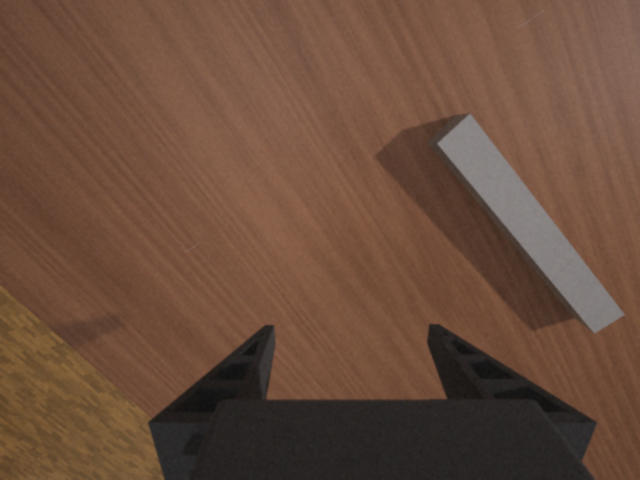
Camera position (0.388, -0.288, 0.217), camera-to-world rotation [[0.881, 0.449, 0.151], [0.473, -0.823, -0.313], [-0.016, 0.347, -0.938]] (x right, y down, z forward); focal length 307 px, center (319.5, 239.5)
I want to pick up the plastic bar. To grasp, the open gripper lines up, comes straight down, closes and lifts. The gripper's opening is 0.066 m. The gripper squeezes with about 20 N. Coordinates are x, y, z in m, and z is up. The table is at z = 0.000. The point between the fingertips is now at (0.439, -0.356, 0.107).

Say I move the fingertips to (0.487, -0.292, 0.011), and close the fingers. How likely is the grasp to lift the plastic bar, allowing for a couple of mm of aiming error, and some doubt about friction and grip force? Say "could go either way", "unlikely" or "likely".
unlikely
